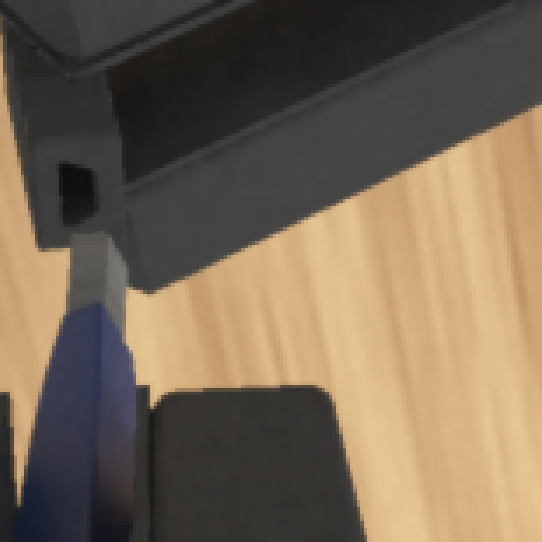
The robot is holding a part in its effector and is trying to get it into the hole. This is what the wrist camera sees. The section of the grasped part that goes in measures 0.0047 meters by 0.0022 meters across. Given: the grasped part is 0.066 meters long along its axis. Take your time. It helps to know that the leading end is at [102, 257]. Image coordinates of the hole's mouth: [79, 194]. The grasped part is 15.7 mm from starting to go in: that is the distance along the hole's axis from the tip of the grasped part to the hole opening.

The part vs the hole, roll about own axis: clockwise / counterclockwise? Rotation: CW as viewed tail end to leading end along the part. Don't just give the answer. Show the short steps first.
Across its leading end, its midline runs from [86, 263] to [118, 250]
Matched to the hole, that would run from [84, 257] to [120, 256]
So it's rolled about 22° counterclockwise
Final answer: counterclockwise

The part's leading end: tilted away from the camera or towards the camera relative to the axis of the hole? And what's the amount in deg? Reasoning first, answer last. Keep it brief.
If it were straight, the part would be seen about 31° from end-on
It's seen about 33° from end-on
Its tail end leans 33 - 31 = 2° away from the camera, so its leading end points towards the camera
Final answer: towards, 2 deg

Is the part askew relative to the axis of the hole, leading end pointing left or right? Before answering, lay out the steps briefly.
Leading end at [102, 257]
20 mm back along its center line: [91, 447]
If it were straight, that would be at [145, 432]
The difference has a component of 56.0 px left
At about 17.64 px/mm, that's 56.0 / 17.64 = 3.2 mm
Its tail end leans asin(3.2 / 20) = 9° that way, so its leading end points right
Final answer: right

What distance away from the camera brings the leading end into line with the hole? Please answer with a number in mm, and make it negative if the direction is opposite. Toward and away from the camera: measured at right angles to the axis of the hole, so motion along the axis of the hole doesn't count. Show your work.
Leading end at [102, 257], hole at [79, 194]
Gap along the axis ≈ 15.7 mm
Pushed straight in, it lands at [74, 142]
Its miss has a component of 51.6 px towards the camera
Scale that way ≈ 12.88 px/mm
Offset = 51.6 / 12.88 = 4.0 mm
Final answer: +4.0

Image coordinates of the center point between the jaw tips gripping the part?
[82, 538]

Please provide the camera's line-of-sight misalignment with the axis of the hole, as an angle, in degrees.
29 deg

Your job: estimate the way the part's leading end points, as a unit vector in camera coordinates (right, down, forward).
[-0.01, -0.58, 0.81]

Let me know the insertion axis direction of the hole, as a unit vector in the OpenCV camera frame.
[-0.17, -0.54, 0.83]
